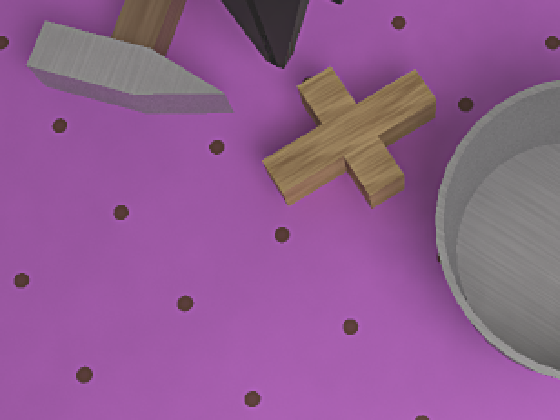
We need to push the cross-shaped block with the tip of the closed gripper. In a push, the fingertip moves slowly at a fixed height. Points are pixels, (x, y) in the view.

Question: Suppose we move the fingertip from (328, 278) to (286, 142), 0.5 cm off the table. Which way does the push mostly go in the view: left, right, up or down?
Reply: up

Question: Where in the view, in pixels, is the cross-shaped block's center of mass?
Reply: (351, 138)

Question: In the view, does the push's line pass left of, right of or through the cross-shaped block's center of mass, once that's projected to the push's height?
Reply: Left of it

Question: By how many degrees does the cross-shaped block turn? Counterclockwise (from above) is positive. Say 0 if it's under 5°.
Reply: -42
